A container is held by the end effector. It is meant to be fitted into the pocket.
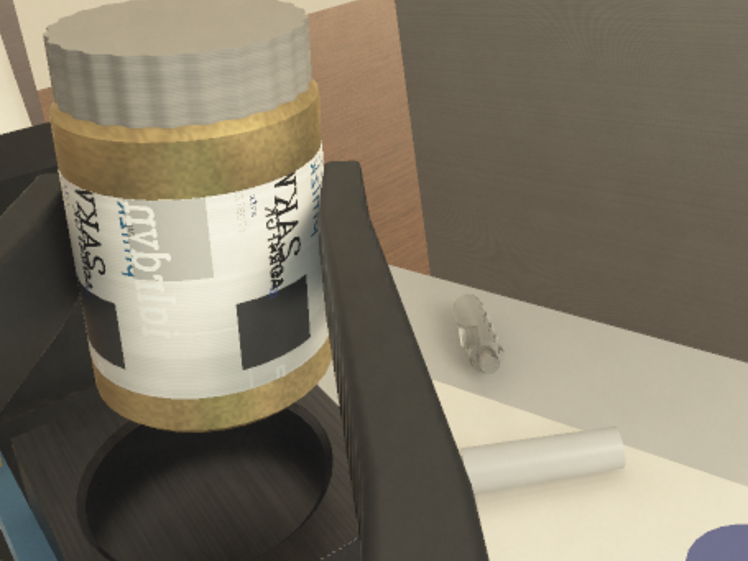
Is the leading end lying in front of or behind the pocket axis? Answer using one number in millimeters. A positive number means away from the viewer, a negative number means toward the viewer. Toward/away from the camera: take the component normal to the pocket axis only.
8.5

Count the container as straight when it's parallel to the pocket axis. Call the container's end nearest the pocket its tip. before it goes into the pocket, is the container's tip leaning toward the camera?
yes

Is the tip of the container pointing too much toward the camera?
Yes

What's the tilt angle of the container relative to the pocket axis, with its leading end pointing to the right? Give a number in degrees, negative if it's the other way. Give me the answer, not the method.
-2.2

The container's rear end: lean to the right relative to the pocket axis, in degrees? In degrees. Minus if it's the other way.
2.2

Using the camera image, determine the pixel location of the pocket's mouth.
[207, 471]

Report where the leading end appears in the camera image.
[217, 363]

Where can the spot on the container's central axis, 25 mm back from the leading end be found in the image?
[206, 258]

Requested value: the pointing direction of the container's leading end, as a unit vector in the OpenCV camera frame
[0.01, 0.92, 0.38]

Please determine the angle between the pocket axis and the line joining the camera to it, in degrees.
47.1

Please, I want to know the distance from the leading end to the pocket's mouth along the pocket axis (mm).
20.3

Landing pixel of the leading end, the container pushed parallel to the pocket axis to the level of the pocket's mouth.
[229, 437]

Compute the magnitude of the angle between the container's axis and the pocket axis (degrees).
4.0
